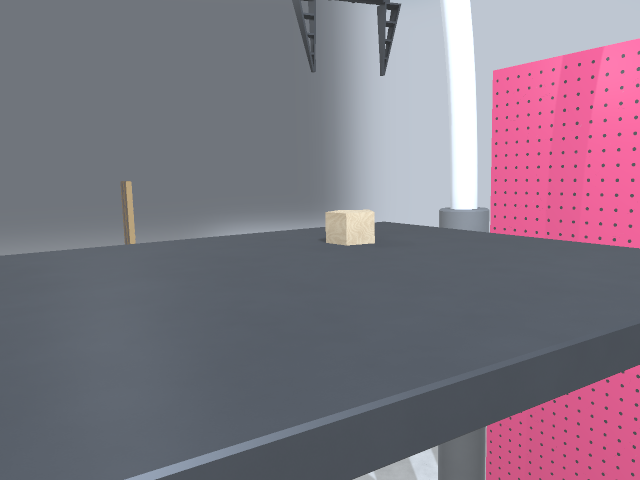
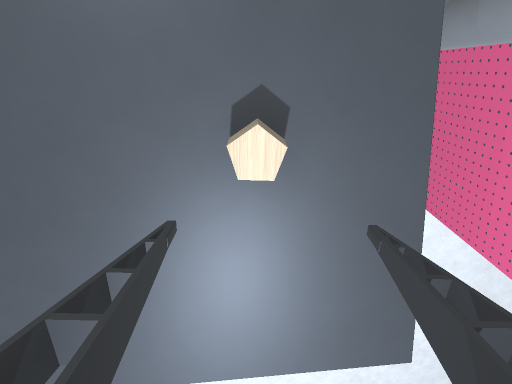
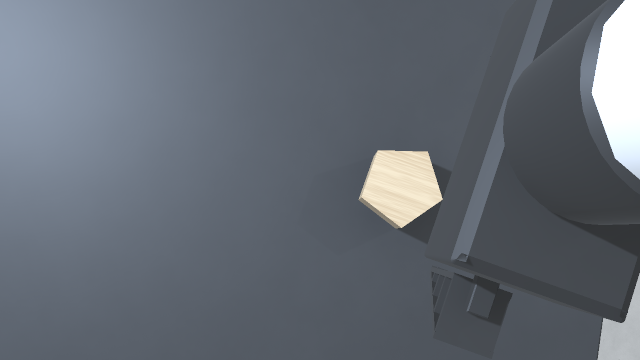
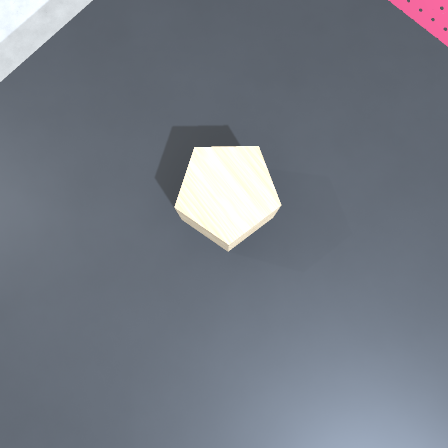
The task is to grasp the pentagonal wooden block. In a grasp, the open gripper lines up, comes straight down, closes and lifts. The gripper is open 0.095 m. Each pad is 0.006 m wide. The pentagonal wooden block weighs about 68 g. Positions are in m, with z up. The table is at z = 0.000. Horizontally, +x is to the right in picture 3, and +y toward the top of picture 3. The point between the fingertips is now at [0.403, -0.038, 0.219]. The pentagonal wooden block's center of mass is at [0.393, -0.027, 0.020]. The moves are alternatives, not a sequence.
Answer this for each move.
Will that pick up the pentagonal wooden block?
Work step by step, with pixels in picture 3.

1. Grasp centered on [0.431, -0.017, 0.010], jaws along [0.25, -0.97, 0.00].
Open fingertips: [427, 123] and [457, 230]
Their height above the table: 0.010 m
Way in: clear.
Between the pads: nothing. They close 0.008 m to the side of it.
Answer: No.

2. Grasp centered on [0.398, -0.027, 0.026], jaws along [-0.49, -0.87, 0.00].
Open fingertips: [377, 236] and [433, 136]
Their height above the table: 0.026 m
Way in: clear.
The fingers overlap it by 0.015 m from their tips.
Width at the pads: 0.062 m
Once gripped, the pads press on it head-on.
Weight: about 68 g
Center of mass: [399, 187], 0.005 m horizontally from the middle of where it's gripped
The pads can hold that.
Answer: Yes.

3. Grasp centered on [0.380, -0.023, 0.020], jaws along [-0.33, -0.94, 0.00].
Open fingertips: [364, 236] and [401, 129]
Their height above the table: 0.020 m
Way in: clear.
The fingers overlap it by 0.021 m from their tips.
Width at the pads: 0.050 m
Once gripped, the pads press on it about 20° from head-on.
Weight: about 68 g
Center of mass: [399, 187], 0.014 m horizontally from the middle of where it's gripped
The pads can hold that.
Answer: Yes.
